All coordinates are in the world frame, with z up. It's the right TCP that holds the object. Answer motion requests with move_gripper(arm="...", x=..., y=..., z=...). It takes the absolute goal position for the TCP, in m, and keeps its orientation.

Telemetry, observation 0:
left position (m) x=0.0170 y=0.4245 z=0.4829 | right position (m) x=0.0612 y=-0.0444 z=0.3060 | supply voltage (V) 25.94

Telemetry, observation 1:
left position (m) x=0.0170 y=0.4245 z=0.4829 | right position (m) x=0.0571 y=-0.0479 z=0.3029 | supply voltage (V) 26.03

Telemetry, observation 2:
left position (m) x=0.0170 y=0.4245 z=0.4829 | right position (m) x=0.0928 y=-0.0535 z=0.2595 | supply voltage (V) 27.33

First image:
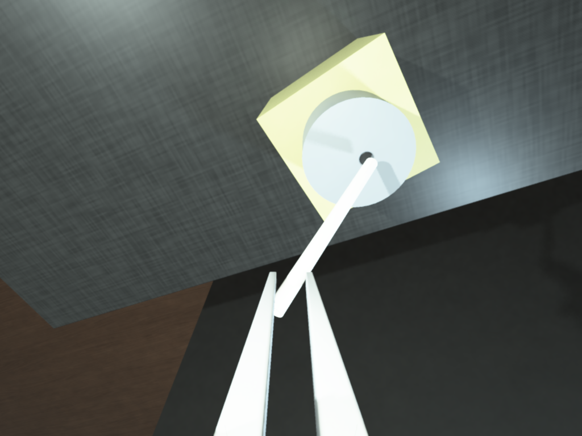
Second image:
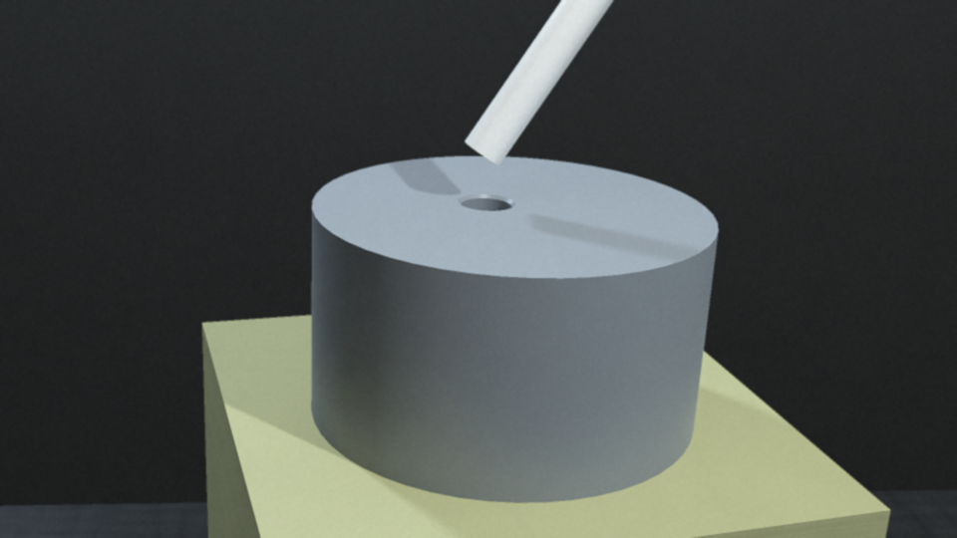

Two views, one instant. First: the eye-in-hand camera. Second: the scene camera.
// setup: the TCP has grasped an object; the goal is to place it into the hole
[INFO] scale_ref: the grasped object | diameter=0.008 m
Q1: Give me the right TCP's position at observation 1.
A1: x=0.0571 y=-0.0479 z=0.3029
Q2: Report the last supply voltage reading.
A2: 27.33 V
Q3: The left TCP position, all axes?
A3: x=0.0170 y=0.4245 z=0.4829
